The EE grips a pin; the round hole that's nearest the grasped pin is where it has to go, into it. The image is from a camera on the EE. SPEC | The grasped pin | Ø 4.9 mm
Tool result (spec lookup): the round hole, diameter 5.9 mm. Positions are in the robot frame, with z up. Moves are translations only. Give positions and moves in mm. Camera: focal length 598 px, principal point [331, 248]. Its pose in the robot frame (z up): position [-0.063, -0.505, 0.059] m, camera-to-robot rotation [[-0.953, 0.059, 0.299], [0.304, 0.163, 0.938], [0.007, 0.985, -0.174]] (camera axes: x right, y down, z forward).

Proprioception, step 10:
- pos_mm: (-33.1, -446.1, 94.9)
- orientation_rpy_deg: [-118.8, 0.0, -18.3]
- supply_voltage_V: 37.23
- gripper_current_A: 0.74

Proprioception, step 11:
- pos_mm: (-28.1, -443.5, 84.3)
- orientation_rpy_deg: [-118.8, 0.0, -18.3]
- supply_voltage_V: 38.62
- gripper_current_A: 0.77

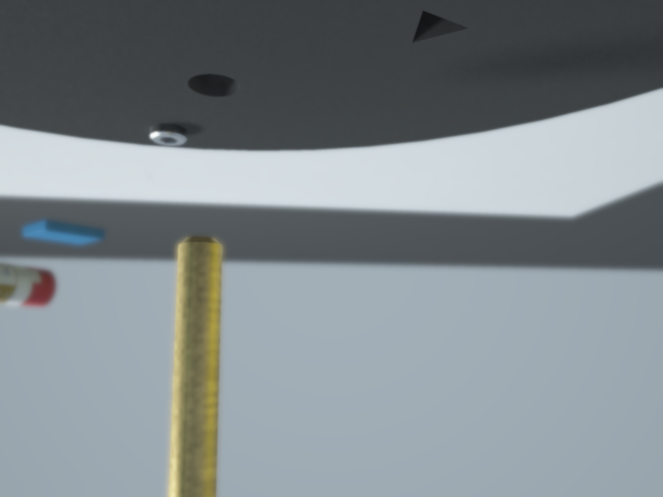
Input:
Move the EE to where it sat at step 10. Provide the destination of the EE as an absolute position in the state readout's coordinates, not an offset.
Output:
(-33.1, -446.1, 94.9)

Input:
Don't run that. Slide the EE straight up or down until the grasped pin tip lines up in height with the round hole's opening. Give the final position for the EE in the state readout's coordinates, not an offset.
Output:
(-28.1, -443.5, 66.9)

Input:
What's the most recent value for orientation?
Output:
[-118.8, 0.0, -18.3]
